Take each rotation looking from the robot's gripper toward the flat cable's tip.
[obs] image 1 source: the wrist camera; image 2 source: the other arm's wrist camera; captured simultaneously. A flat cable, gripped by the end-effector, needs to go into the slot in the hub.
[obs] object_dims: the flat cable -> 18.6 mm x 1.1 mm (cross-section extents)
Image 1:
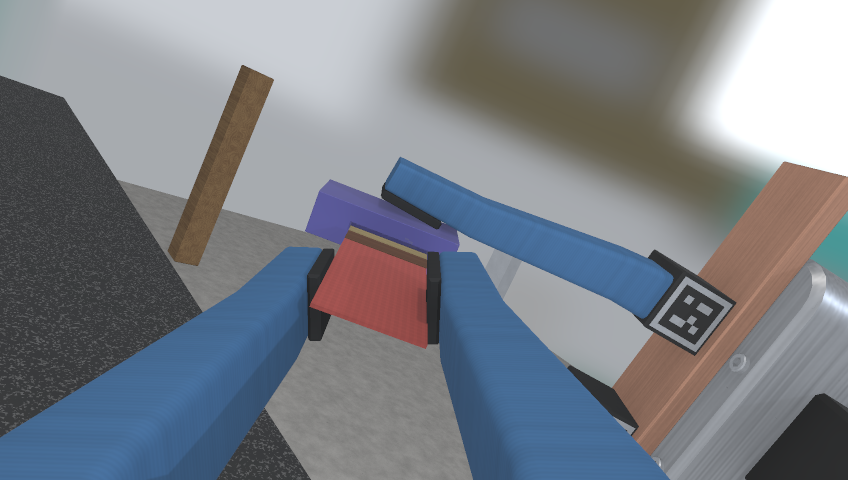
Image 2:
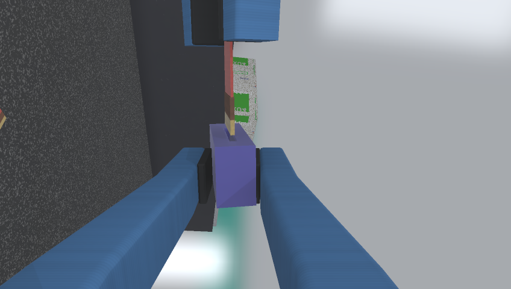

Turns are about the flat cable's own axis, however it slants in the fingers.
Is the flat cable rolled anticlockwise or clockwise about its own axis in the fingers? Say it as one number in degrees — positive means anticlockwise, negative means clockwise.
-20
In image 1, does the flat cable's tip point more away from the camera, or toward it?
Away
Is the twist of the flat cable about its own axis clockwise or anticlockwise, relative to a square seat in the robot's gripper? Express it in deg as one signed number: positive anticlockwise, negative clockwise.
-20
